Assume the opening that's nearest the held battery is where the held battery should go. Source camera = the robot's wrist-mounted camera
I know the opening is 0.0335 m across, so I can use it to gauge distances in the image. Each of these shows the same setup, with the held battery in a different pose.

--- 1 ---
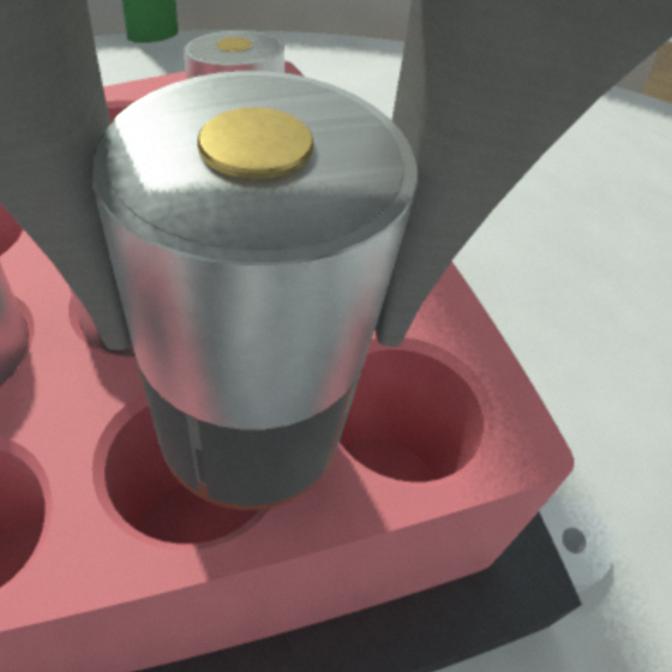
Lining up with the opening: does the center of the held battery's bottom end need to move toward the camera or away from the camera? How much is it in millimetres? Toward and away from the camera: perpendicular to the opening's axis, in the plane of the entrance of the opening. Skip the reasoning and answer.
1.4 mm toward
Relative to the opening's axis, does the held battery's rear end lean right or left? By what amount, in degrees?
1 degree right
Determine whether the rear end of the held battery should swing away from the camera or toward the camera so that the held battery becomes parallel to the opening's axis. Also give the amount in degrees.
6 degrees away
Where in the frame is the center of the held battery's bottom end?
x=248, y=425
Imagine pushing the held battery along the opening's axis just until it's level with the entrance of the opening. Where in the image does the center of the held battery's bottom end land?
x=249, y=446
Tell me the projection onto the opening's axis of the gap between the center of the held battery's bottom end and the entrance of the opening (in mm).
7.1

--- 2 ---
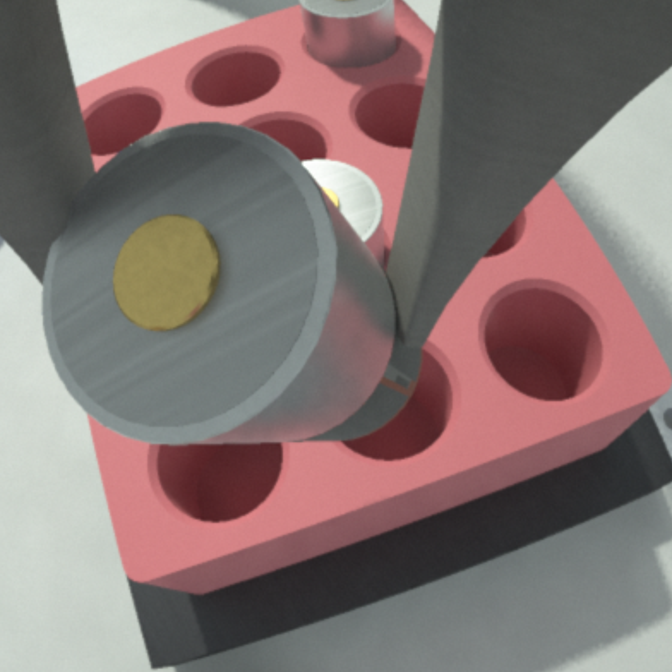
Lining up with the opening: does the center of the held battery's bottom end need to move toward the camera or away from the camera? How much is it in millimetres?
6.9 mm away
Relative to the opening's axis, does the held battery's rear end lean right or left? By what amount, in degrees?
12 degrees left
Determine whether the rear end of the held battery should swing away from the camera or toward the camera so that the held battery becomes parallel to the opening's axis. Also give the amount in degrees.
17 degrees away
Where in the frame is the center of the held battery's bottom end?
x=335, y=353
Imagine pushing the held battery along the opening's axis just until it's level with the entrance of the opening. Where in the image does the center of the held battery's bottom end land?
x=347, y=422
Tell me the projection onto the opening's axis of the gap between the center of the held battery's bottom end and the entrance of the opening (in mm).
40.3

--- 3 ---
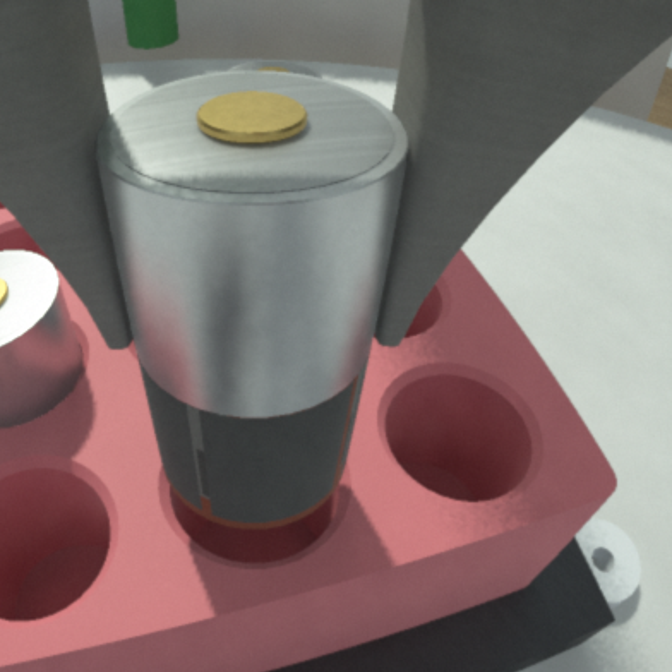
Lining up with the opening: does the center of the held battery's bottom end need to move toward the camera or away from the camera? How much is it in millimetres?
0.2 mm away
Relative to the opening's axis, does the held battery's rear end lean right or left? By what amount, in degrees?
0 degrees
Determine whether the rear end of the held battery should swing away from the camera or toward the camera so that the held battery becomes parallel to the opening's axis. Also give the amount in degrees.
0 degrees
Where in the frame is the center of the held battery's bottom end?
x=253, y=447
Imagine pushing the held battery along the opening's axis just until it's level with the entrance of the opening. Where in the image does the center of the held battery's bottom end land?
x=254, y=480
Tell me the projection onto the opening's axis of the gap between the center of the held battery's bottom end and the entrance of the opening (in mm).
11.4

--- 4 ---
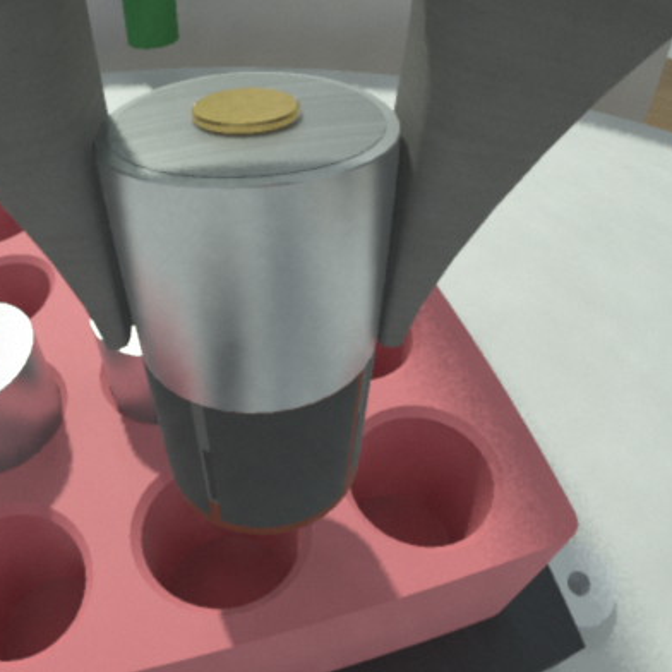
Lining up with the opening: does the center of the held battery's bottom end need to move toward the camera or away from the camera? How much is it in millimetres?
3.0 mm toward
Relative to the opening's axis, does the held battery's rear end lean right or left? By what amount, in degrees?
1 degree left
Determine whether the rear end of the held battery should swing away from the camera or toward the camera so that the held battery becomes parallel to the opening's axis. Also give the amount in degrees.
4 degrees toward
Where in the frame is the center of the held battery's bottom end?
x=263, y=453
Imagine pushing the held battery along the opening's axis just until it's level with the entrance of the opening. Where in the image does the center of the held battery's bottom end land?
x=264, y=511
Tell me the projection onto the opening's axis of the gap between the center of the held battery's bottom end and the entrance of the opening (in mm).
21.9

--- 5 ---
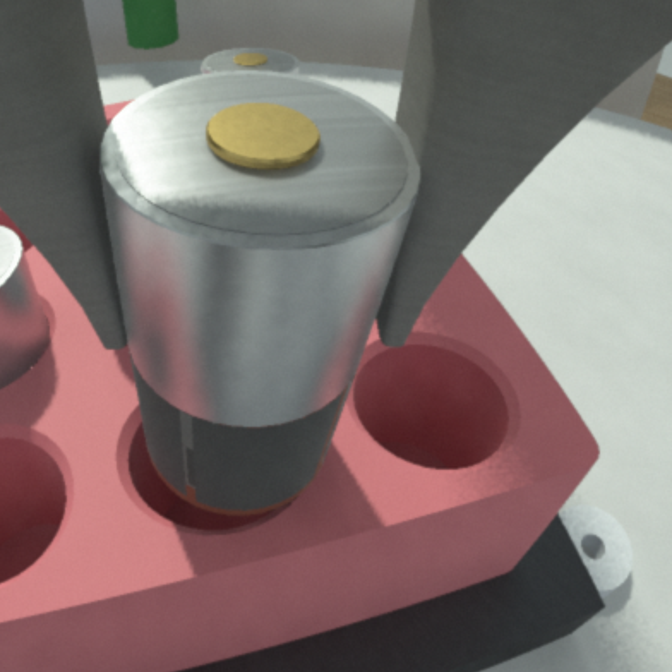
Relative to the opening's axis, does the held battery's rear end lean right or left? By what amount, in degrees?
3 degrees right
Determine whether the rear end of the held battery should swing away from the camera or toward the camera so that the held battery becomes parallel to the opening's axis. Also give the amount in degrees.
8 degrees away
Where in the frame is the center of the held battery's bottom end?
x=237, y=431
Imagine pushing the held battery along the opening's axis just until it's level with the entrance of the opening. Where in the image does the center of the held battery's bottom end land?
x=238, y=445
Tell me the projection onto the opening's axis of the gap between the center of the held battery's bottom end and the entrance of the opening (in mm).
4.4

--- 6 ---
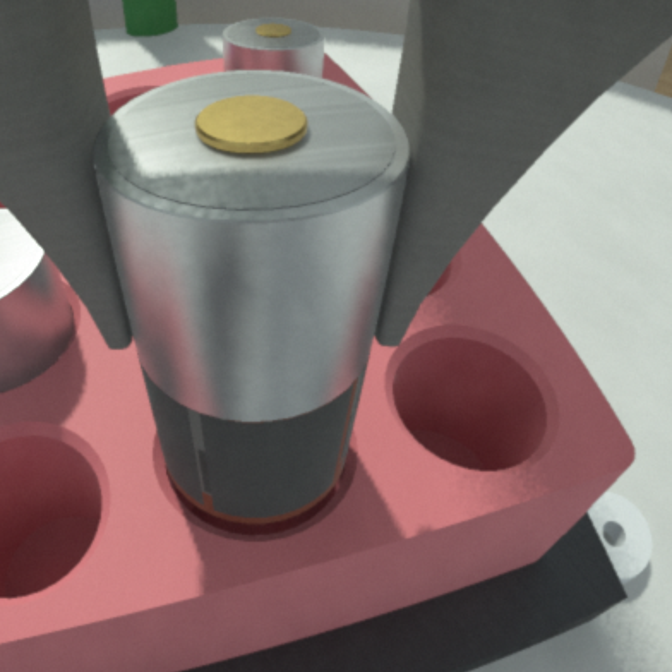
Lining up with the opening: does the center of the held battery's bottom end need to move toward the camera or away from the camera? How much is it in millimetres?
0.0 mm
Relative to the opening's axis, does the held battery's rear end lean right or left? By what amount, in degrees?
0 degrees
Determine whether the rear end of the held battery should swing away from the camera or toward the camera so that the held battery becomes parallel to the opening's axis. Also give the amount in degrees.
0 degrees
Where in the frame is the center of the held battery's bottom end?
x=255, y=440
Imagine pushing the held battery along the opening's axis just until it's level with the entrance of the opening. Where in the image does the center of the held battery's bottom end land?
x=255, y=446
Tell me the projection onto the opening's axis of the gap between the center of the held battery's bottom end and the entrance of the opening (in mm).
1.9

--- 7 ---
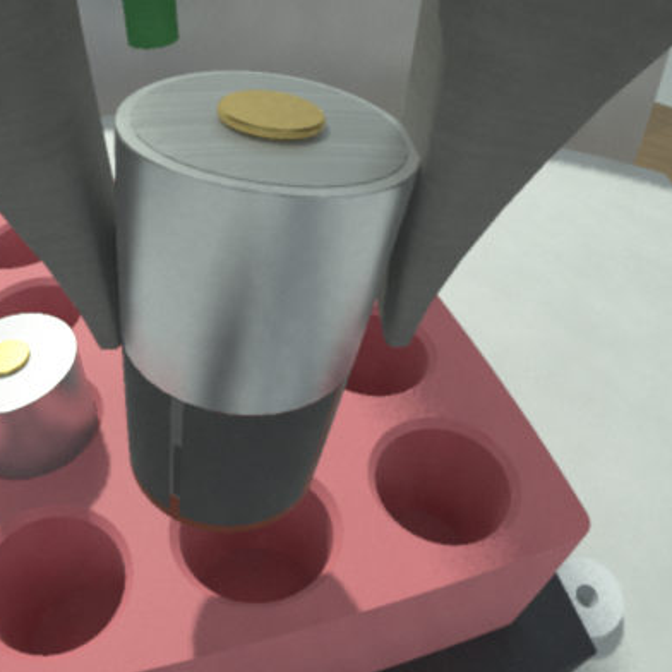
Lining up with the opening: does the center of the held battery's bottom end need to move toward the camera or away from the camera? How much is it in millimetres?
0.3 mm away
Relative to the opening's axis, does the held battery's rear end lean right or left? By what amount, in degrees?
7 degrees right
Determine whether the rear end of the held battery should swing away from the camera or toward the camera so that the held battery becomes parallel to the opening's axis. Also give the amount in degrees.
2 degrees away
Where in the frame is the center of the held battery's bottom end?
x=222, y=450
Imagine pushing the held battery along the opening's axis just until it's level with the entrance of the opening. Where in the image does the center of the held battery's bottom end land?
x=229, y=530
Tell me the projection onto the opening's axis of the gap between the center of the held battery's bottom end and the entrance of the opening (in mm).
27.4
